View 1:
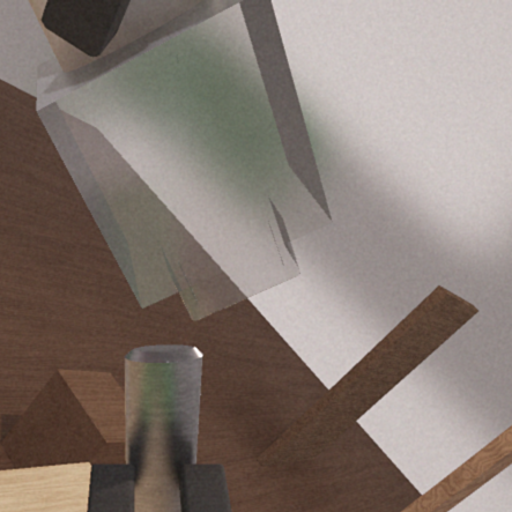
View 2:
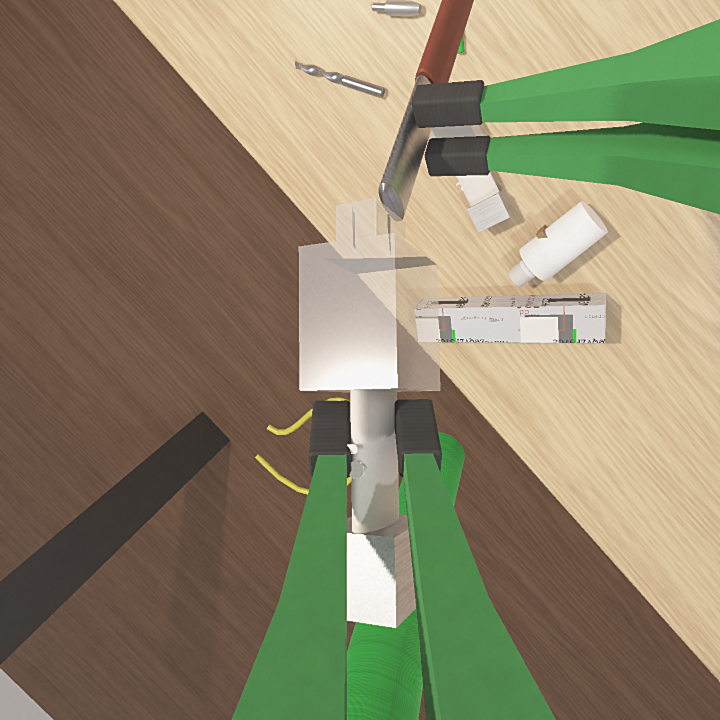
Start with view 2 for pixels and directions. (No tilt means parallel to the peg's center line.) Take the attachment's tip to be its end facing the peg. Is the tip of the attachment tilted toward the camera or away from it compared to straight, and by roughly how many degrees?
Toward the camera, 18°
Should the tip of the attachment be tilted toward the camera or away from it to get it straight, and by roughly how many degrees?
Away from the camera, 18°
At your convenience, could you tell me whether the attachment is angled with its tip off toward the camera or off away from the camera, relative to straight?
Toward
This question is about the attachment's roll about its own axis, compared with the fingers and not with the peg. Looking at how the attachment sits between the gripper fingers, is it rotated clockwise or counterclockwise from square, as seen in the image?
Counterclockwise
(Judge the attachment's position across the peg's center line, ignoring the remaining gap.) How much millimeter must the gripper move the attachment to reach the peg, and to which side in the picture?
4 mm to the right
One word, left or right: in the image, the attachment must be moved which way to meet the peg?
right
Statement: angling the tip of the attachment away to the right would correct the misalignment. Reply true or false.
true
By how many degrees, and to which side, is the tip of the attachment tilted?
19° to the left
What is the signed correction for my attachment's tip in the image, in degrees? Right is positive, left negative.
19°
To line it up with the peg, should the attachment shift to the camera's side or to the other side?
the other side
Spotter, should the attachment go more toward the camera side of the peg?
No
